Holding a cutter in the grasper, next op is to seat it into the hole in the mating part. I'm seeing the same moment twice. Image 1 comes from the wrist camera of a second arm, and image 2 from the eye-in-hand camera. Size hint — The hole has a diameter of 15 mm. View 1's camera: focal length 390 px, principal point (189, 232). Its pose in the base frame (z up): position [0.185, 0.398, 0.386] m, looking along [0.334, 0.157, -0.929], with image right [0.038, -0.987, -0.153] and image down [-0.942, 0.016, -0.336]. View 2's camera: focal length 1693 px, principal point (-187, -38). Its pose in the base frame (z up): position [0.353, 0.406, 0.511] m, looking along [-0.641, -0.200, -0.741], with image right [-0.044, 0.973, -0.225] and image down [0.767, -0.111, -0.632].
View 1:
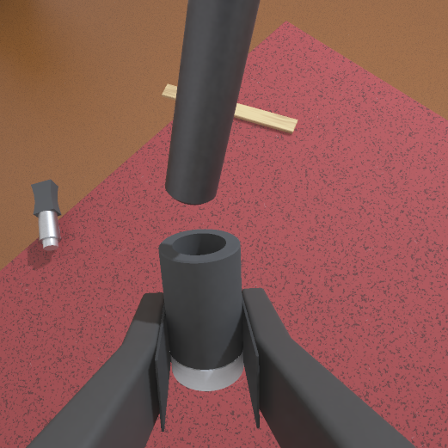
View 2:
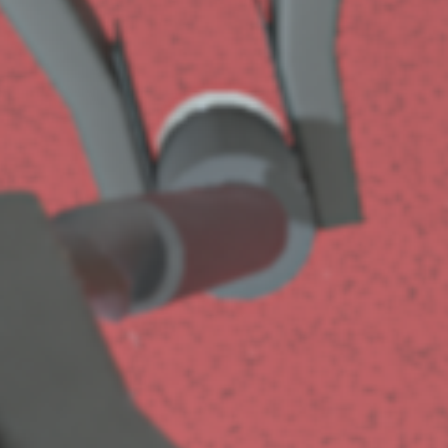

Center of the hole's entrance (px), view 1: (199, 243)
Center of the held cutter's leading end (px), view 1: (190, 193)
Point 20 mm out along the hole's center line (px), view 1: (194, 172)
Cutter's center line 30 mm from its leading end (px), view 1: (211, 69)
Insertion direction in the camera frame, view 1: [0.07, 0.93, 0.37]
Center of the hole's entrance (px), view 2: (237, 229)
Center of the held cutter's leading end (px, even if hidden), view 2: (244, 227)
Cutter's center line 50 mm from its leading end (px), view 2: (145, 251)
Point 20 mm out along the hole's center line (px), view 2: (246, 272)
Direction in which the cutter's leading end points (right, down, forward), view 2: [0.45, 0.08, 0.89]
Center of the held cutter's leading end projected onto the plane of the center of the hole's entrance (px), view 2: (237, 194)
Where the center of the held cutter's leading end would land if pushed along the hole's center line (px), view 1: (194, 251)
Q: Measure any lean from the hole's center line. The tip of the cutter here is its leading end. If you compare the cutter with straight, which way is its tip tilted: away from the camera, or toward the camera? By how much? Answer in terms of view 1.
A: Away from the camera, 17 degrees
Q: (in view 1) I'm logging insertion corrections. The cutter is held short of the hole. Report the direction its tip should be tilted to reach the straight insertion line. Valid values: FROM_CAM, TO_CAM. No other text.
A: TO_CAM
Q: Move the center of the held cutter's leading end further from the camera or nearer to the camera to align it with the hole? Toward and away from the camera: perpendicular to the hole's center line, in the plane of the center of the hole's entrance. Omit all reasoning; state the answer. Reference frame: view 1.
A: Further
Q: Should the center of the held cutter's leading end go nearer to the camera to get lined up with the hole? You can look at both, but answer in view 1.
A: No
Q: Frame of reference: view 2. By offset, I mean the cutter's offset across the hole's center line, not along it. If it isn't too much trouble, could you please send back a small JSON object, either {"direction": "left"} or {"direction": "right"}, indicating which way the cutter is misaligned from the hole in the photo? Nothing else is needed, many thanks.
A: {"direction": "right"}
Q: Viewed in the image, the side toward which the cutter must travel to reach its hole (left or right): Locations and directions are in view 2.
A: Left
